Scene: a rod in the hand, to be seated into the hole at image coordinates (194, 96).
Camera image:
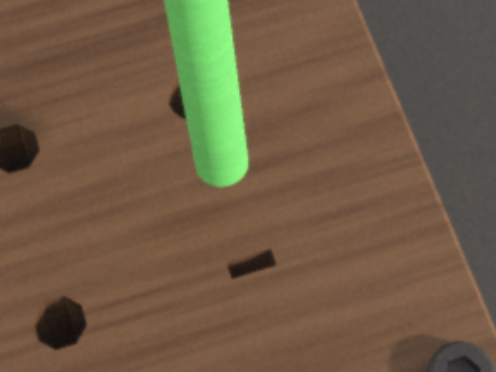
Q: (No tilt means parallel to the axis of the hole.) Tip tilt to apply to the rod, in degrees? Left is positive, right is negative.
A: +5°

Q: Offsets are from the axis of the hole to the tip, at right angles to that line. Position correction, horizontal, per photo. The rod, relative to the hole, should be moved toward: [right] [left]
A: Left

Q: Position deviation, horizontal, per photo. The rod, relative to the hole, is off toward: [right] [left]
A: Right

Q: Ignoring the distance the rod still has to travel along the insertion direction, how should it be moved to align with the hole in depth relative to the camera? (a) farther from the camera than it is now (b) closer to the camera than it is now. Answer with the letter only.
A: a

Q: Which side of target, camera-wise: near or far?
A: Near.

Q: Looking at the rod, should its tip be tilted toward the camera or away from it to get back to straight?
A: away

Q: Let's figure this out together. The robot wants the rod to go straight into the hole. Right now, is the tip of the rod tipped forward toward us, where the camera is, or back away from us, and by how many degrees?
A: Forward toward us, 9 degrees.
